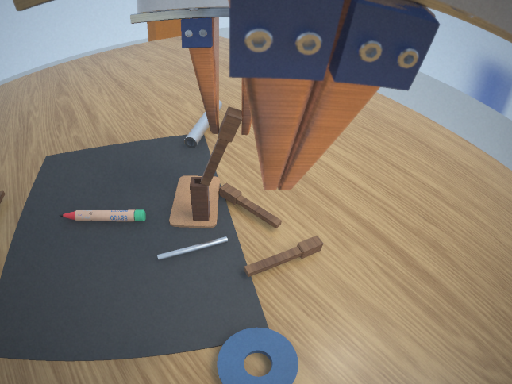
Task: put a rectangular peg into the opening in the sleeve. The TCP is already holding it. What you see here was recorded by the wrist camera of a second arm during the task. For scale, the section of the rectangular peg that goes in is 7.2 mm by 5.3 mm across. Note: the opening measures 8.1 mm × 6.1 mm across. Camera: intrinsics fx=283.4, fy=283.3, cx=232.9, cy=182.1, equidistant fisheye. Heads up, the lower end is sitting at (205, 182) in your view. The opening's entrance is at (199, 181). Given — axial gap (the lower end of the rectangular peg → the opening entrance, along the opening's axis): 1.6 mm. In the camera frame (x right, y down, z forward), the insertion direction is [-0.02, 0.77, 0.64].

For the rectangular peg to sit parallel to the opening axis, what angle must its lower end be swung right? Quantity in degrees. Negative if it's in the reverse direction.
18

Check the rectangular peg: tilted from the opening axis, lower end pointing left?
Yes

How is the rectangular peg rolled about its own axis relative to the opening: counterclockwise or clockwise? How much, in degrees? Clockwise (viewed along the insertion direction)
Hard to tell from this view: somewhere between 11° clockwise and 30° counterclockwise. I'd look again from closer, or from another side.

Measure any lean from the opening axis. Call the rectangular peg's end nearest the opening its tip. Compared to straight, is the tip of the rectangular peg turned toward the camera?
No

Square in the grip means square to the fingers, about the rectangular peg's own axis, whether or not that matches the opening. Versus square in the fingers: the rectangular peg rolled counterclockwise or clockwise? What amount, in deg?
Can't tell exactly from this view: probably between 7° clockwise and 35° counterclockwise. I'd look again from closer, or from another side.

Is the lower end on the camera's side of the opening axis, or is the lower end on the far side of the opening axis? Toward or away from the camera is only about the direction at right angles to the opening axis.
Camera's side

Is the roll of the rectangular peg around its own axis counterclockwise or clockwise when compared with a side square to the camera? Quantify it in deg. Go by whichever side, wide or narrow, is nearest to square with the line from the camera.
Can't tell exactly from this view: somewhere between 1° counterclockwise and 43° counterclockwise. A closer look or another angle would help.
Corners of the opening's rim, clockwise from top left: (194, 178), (204, 179), (203, 183), (193, 183)
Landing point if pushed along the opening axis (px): (205, 183)
